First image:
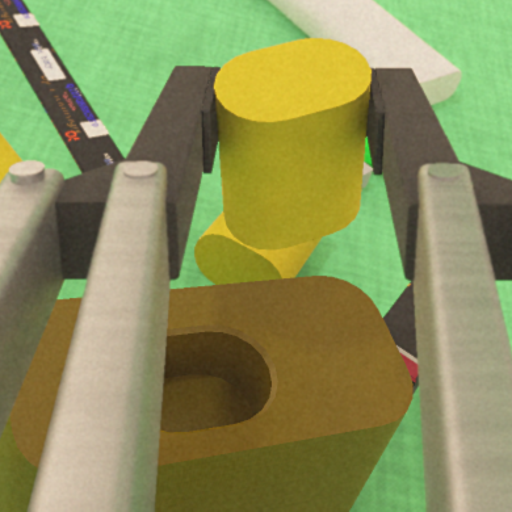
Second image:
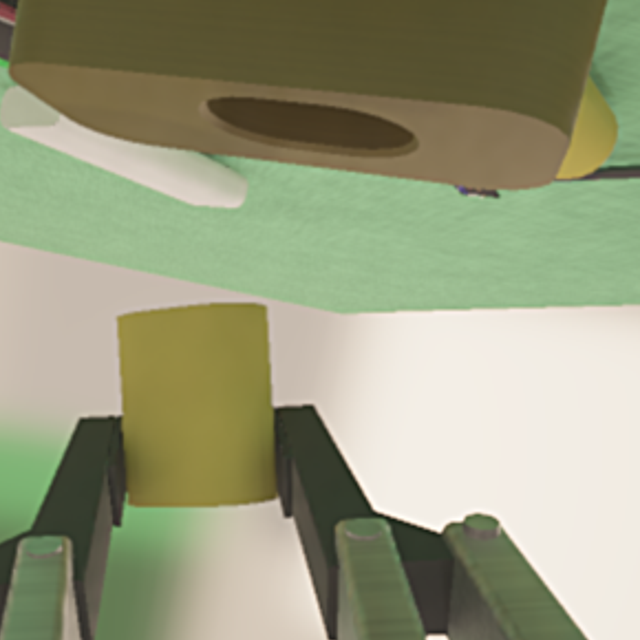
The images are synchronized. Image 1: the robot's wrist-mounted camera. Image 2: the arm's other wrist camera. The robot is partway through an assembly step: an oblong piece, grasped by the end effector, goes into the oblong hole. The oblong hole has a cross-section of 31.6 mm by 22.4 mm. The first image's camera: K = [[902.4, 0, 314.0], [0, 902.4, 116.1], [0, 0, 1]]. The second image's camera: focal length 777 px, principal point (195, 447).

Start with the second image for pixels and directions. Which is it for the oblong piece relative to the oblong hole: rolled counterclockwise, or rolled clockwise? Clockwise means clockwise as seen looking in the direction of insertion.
counterclockwise
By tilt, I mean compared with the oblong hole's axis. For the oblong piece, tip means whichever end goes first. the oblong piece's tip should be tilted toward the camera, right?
yes
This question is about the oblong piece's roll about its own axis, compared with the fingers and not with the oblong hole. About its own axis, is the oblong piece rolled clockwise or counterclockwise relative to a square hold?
counterclockwise
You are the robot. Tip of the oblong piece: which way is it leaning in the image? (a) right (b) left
b
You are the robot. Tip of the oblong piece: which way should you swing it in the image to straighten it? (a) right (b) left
a
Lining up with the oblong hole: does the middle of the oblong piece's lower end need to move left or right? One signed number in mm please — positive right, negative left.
12.5
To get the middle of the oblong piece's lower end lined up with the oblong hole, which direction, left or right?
right
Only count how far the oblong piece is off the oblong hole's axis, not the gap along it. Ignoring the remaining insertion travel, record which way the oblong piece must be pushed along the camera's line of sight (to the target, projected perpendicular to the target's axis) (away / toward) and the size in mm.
Toward, 22.1 mm
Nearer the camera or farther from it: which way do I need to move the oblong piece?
Nearer the camera.
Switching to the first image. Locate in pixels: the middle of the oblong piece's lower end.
(292, 205)
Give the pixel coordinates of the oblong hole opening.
(197, 376)
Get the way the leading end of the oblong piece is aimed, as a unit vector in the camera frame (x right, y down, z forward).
[-0.02, 0.72, 0.69]
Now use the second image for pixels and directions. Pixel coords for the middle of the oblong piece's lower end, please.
(190, 313)
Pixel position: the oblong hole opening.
(306, 129)
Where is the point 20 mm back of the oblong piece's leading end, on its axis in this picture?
(197, 421)
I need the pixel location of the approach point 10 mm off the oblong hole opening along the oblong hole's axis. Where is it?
(291, 197)
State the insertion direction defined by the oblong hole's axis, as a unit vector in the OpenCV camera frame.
[0.20, -0.97, -0.14]
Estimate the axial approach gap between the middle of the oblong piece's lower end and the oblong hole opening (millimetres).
29.5
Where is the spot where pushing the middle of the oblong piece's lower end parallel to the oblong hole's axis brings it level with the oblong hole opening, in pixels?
(223, 148)
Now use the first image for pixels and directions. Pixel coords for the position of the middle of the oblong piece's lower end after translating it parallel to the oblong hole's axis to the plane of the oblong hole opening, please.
(258, 300)
